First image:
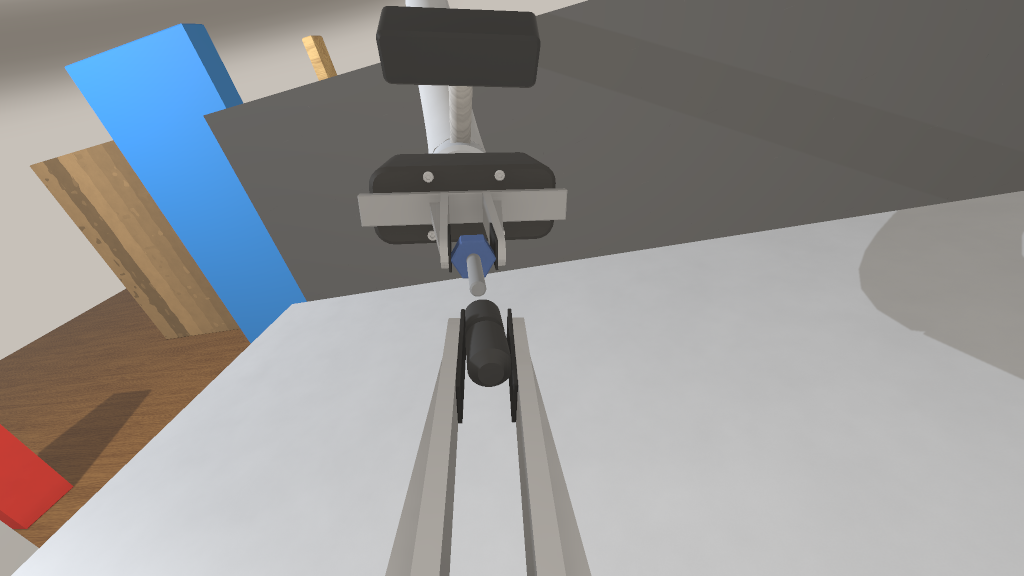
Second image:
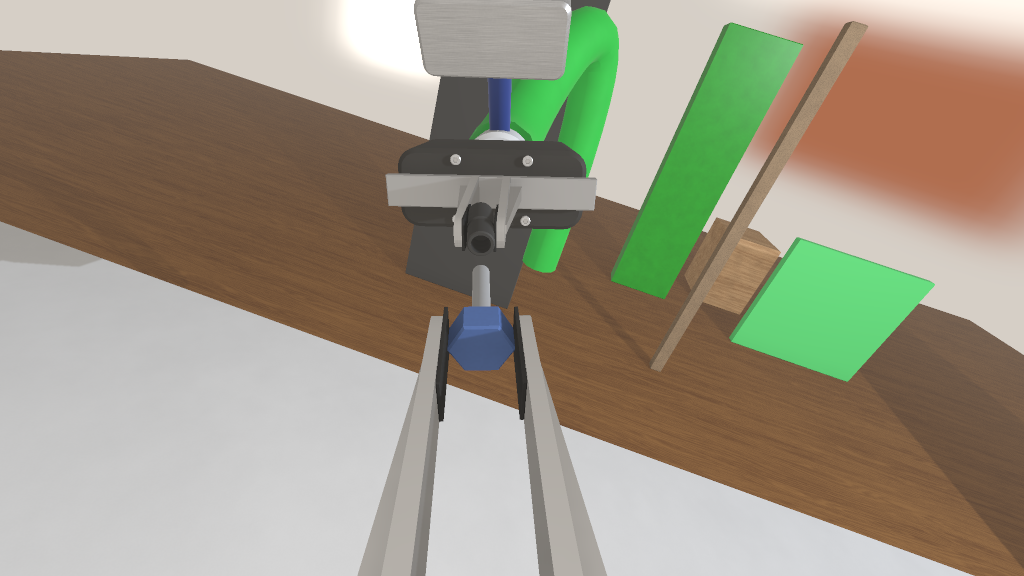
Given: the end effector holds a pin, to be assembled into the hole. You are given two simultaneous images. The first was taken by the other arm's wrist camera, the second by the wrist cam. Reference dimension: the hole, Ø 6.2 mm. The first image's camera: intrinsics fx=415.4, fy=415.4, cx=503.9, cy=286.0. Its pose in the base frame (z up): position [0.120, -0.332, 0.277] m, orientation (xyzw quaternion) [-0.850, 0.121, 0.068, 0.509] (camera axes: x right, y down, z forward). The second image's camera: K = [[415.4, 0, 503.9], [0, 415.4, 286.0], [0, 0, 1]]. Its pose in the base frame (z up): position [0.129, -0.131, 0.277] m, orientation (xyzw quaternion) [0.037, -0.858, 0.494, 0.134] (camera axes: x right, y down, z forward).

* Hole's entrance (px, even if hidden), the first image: (482, 315)
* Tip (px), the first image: (478, 289)
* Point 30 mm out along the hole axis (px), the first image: (475, 270)
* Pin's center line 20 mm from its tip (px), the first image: (474, 264)
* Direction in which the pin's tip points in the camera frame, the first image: [0.12, 0.39, -0.91]
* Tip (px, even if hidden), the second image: (481, 271)
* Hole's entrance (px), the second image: (480, 244)
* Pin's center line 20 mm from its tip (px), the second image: (481, 316)
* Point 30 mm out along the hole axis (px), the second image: (481, 303)
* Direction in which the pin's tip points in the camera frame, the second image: [-0.05, -0.57, 0.82]
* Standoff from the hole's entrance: 15.2 mm
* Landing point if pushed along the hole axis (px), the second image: (480, 244)
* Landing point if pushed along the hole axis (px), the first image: (482, 315)
